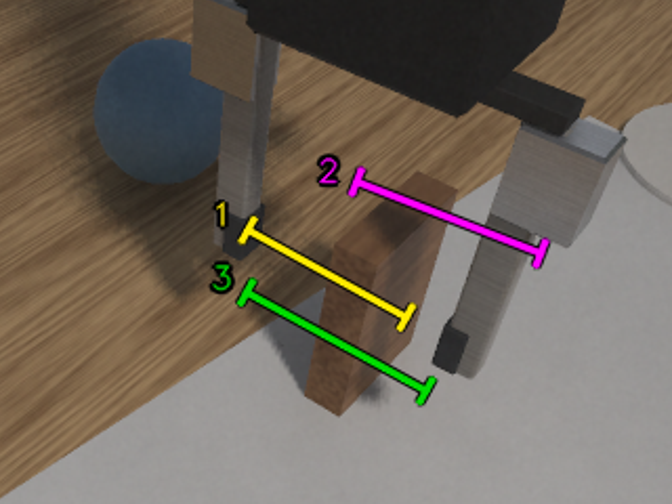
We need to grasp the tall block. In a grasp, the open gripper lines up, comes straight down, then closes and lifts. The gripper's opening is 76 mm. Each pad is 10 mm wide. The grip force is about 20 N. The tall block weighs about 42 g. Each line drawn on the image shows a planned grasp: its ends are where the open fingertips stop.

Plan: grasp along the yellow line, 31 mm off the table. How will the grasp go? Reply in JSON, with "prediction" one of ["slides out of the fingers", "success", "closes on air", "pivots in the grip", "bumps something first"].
{"prediction": "success"}
